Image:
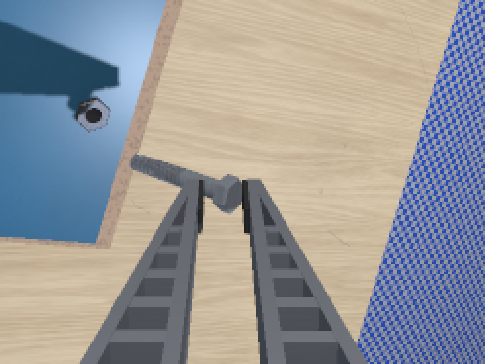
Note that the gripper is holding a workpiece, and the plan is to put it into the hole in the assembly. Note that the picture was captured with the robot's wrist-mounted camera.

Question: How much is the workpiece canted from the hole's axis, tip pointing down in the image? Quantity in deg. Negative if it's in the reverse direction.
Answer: 1
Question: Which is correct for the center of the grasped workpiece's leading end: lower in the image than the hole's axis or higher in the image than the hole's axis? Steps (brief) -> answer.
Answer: Tip at x=135, y=161, hole at x=93, y=115
Gap along the axis ≈ 39.4 mm
Pushed straight in, it lands at x=111, y=125
Its miss has a component of 12.3 px down in the image
Scale that way ≈ 2.37 px/mm
Offset = 12.3 / 2.37 = 5.2 mm
Answer: lower
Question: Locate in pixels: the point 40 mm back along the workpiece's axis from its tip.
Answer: x=229, y=194
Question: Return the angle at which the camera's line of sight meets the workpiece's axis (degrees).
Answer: 45 degrees
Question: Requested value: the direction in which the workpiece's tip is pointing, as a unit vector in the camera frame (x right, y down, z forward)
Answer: [-0.78, -0.12, 0.62]
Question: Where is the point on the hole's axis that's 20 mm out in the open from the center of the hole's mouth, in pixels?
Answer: x=103, y=131
